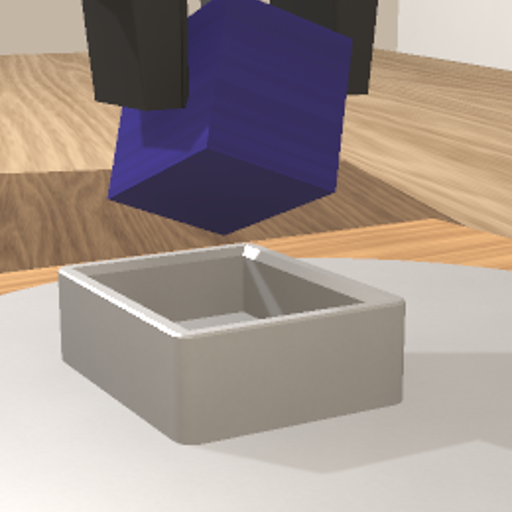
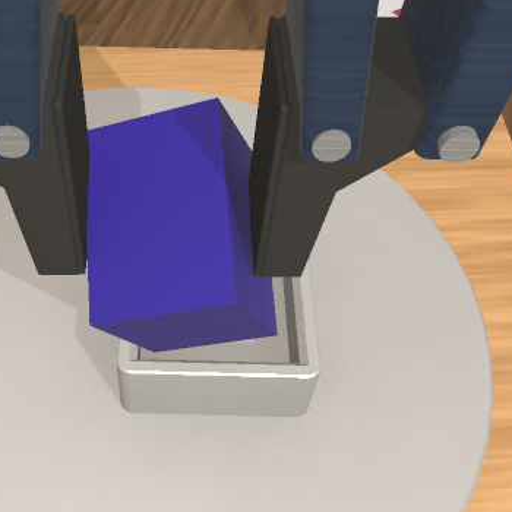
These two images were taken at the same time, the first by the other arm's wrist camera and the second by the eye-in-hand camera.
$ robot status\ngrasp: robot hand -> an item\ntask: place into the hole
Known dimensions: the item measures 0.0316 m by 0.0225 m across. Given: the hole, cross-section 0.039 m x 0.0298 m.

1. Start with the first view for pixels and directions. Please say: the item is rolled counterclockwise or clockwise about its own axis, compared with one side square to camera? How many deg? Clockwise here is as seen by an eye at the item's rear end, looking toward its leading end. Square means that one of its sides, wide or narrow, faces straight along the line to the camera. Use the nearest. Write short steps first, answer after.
Across its leading end, its midline runs from [153, 175] to [275, 215]
Square to the camera, that would run from [144, 186] to [288, 205]
So it's rolled about 29° counterclockwise
=> counterclockwise, 29°

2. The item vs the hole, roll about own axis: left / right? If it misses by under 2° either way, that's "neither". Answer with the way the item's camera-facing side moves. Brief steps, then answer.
Across its leading end, its midline runs from [153, 175] to [275, 215]
Matched to the hole, that would run from [152, 175] to [276, 215]
So it's rolled about 1° right
=> neither

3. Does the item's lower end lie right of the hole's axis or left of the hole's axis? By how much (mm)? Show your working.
Leading end at [216, 196], hole at [221, 282]
Gap along the axis ≈ 12.1 mm
Pushed straight in, it lands at [216, 272]
Its miss has a component of 4.3 px left
Scale that way ≈ 6.44 px/mm
Offset = 4.3 / 6.44 = 0.7 mm
=> left, 0.7 mm

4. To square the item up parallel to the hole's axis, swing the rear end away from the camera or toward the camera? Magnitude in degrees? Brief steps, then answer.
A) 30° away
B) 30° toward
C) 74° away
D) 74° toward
If it were straight, the item would be seen about 80° from end-on
It's seen about 110° from end-on
Its rear end leans 110 - 80 = 30° away from the camera, so its leading end points toward the camera
=> B

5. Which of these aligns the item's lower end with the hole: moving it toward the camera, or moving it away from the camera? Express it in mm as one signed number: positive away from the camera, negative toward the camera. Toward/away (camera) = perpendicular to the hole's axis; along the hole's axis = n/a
-6.7

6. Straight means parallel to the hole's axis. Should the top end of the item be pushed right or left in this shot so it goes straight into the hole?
Left.

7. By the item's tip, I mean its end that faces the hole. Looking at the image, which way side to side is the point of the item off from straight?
Left
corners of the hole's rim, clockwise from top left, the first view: [82, 268], [243, 247], [377, 297], [193, 326]
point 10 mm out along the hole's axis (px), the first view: [220, 217]
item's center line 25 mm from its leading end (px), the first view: [236, 50]
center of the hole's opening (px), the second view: [217, 273]
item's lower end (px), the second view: [207, 257]
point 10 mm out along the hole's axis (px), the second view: [220, 239]
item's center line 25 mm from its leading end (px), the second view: [154, 211]
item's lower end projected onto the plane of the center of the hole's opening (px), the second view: [204, 298]

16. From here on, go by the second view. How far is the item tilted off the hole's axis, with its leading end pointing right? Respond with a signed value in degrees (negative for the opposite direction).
19

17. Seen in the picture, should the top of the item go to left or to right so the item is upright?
right
